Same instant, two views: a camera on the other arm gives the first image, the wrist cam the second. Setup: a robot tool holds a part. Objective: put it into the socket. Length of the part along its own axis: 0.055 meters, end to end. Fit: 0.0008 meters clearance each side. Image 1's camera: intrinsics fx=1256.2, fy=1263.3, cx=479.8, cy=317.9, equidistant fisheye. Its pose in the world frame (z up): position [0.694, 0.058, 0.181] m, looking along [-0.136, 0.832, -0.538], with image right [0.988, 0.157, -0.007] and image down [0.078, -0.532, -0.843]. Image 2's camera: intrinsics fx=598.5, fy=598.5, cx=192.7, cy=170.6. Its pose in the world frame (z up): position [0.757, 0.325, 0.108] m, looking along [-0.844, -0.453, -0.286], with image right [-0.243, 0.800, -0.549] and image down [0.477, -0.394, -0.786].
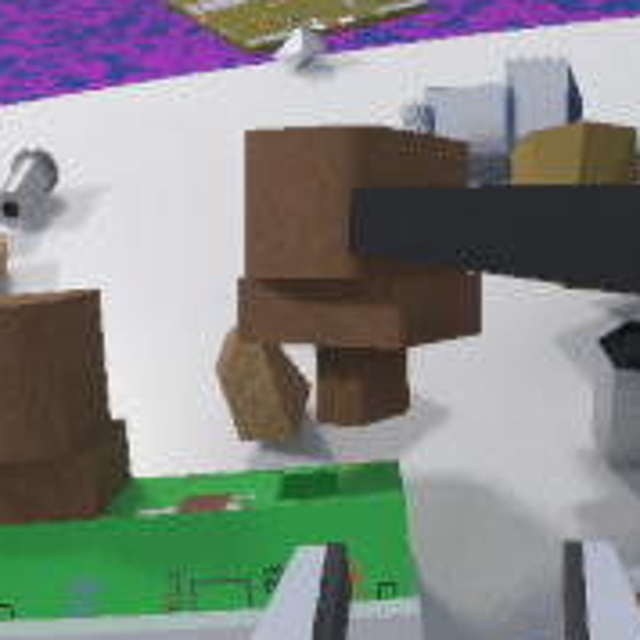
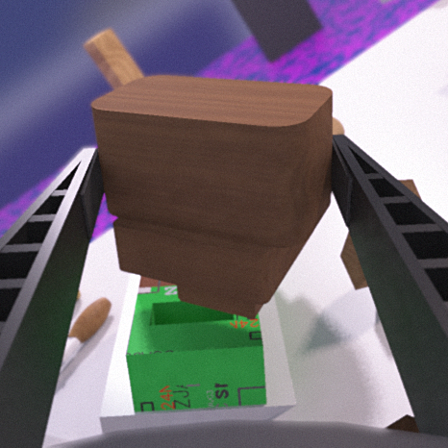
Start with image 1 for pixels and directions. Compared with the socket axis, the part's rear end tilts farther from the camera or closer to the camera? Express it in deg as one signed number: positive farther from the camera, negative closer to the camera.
1

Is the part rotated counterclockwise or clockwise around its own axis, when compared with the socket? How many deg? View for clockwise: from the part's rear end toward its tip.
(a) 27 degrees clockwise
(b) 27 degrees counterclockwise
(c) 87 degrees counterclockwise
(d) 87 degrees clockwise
a

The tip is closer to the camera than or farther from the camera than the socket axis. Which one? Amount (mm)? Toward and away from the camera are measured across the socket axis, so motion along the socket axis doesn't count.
Farther, 9.1 mm

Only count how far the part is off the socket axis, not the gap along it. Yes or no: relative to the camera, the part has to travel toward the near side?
Yes

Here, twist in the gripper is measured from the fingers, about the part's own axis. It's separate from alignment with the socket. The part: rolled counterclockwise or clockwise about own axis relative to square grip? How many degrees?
Clockwise, 27 degrees

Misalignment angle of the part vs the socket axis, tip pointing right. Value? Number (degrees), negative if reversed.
-4

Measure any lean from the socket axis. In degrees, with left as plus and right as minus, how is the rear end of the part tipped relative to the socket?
-4°
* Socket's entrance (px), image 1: [308, 485]
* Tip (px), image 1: [364, 418]
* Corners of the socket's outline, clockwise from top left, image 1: [282, 474], [338, 470], [337, 496], [275, 500]
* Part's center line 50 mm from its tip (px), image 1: [362, 161]
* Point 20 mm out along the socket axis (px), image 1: [300, 380]
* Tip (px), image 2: [223, 299]
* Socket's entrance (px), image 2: [191, 311]
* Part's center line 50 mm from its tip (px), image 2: [210, 116]
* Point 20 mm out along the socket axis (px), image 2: [185, 248]
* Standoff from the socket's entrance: 10.4 mm
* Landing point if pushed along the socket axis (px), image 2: [226, 333]
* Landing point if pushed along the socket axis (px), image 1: [368, 470]
